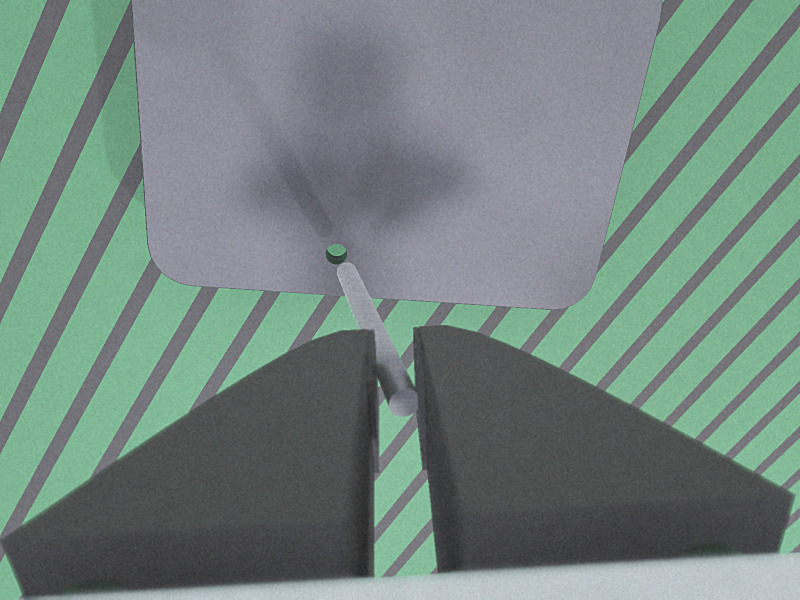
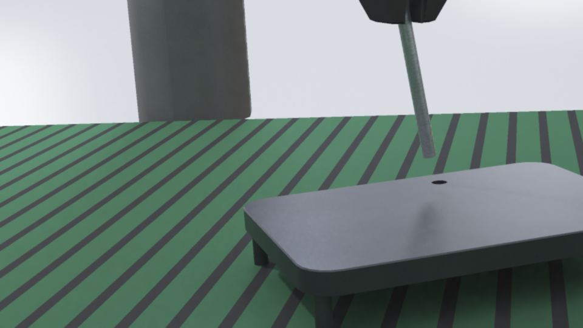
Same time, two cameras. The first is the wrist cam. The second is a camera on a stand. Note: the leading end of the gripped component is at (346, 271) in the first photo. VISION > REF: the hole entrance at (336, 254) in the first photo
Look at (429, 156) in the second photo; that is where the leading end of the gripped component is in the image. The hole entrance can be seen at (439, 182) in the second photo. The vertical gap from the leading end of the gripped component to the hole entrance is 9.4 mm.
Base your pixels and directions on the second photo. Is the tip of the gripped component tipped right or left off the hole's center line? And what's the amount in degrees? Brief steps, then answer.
Tip at (429, 156)
30 mm back along its center line: (413, 72)
If it were straight, that would be at (426, 69)
The difference has a component of 12.3 px left
At about 2.99 px/mm, that's 12.3 / 2.99 = 4.1 mm
Its back end leans asin(4.1 / 30) = 8° that way, so its tip points right
Answer: Right, 8 degrees
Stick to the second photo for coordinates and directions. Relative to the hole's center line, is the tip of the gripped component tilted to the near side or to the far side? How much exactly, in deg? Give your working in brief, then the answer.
If it were straight, the gripped component would be seen about 77° from end-on
It's seen about 74° from end-on
Its back end leans 77 - 74 = 3° to the near side, so its tip points to the far side
Answer: Far side, 3 degrees
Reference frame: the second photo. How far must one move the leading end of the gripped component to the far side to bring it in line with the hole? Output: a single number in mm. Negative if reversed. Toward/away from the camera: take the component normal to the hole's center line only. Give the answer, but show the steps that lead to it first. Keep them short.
The second photo: tip at (429, 156), hole at (439, 182)
The first photo: tip at (346, 271), hole at (336, 254)
Let g be the gap along the axis, d the offset away from the second photo's camera, and s the offset to the right in the second photo
s ≈ -3.0 mm
In the second photo it looks 9.1 mm out along the axis: 0.97 g + 0.25 d = 9.1
In the first photo it looks 3.9 mm out along the axis: 0.29 g + 0.88 d - 0.37 s = 3.9
Solving: g = 9.4 mm, d = 0.1 mm
Answer: -0.1
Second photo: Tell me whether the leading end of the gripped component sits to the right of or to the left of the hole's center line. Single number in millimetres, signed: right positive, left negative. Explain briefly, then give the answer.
Tip at (429, 156), hole at (439, 182)
Gap along the axis ≈ 9.4 mm
Pushed straight in, it lands at (430, 182)
Its miss has a component of 8.7 px left
Scale that way ≈ 2.92 px/mm
Offset = 8.7 / 2.92 = 3.0 mm
Answer: -3.0
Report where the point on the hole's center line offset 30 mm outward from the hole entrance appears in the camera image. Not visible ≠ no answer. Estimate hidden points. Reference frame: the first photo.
(333, 298)
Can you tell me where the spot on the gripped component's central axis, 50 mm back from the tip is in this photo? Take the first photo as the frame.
(393, 378)
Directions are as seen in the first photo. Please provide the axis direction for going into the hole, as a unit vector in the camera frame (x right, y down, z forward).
[-0.09, -0.38, 0.92]
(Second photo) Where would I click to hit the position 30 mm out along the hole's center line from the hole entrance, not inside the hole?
(436, 96)
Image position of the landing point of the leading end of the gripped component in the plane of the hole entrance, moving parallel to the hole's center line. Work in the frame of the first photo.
(346, 259)
